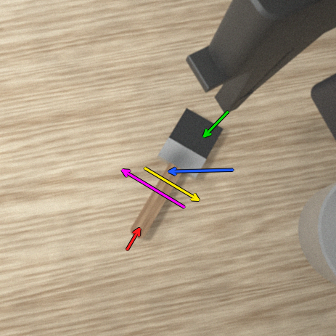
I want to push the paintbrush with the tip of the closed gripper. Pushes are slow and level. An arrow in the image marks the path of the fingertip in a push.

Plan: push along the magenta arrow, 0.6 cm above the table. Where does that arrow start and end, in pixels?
From [183, 207] to [122, 170]

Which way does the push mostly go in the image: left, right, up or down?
left

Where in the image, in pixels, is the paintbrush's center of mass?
[177, 163]

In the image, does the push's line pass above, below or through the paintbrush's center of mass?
Below it

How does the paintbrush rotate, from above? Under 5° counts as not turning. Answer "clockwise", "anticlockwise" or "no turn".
clockwise
